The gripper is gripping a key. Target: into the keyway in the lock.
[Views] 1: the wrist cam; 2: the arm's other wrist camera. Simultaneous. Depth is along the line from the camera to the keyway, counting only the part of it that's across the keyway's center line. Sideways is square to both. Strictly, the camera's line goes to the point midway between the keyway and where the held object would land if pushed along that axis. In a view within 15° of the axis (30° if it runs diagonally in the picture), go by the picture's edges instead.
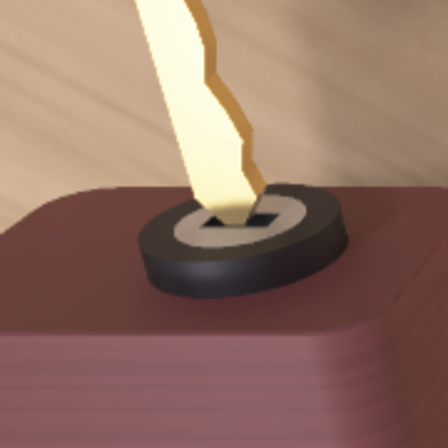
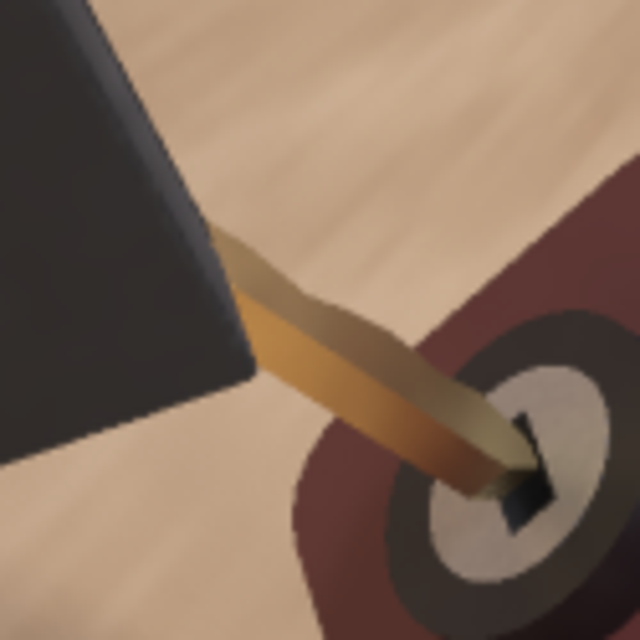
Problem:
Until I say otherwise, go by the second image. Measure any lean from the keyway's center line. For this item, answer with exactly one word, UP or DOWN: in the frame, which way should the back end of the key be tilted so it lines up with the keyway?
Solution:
DOWN
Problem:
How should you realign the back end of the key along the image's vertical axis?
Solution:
Tilt it down
